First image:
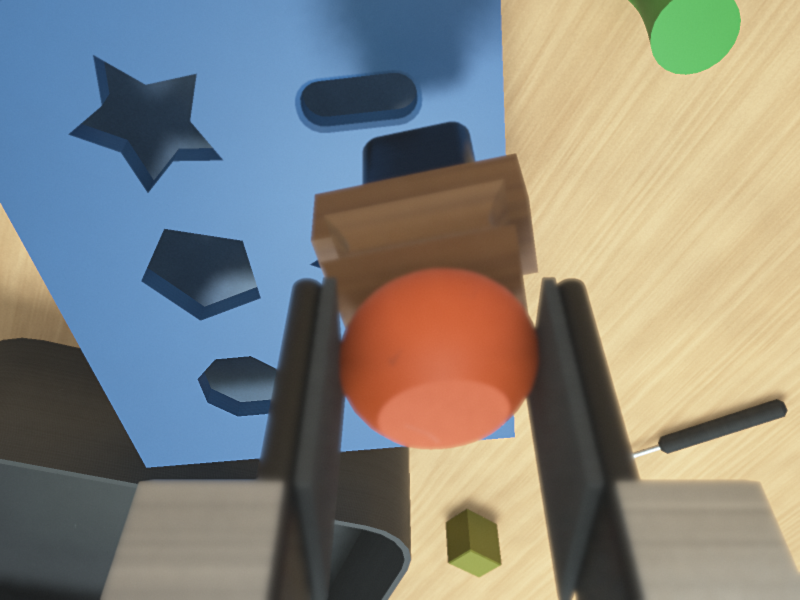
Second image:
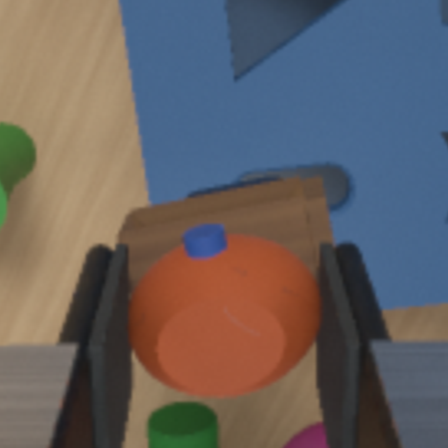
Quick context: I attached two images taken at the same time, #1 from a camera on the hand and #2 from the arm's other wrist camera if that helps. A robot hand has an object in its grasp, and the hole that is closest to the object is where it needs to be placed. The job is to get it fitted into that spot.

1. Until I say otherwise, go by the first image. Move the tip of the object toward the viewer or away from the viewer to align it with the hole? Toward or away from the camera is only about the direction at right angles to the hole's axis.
Toward
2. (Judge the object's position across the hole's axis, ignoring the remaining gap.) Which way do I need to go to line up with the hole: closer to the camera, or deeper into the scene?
Closer to the camera.
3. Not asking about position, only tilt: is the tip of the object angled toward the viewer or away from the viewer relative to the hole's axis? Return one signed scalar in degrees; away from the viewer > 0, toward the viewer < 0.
-1.2
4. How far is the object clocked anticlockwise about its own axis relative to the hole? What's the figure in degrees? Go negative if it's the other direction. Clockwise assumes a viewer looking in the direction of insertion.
5.6
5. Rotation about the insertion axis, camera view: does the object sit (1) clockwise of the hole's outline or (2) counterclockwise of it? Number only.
2
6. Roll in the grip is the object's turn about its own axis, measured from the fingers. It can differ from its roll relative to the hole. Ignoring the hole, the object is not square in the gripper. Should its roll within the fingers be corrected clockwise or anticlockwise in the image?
Clockwise
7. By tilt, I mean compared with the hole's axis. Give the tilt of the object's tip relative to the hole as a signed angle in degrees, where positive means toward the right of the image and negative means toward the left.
-1.8°
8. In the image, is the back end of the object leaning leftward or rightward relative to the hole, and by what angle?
Rightward, 1.8°
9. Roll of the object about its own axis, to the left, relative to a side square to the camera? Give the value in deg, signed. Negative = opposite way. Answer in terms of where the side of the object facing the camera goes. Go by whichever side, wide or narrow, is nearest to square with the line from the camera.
6.5
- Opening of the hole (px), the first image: [358, 102]
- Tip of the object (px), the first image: [416, 144]
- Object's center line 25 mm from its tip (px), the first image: [423, 218]
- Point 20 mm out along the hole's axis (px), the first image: [354, 150]
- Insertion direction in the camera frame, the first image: [-0.02, -0.65, 0.76]
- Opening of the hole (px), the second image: [292, 194]
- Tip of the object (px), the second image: [236, 199]
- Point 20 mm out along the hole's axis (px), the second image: [297, 225]
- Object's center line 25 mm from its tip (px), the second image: [232, 240]
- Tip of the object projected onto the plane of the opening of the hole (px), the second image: [236, 181]
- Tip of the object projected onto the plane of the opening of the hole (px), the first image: [414, 114]
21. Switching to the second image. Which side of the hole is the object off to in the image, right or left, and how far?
Left, 12 mm
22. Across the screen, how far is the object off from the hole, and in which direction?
12 mm to the left
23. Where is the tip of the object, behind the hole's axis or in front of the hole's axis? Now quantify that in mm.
4 mm in front
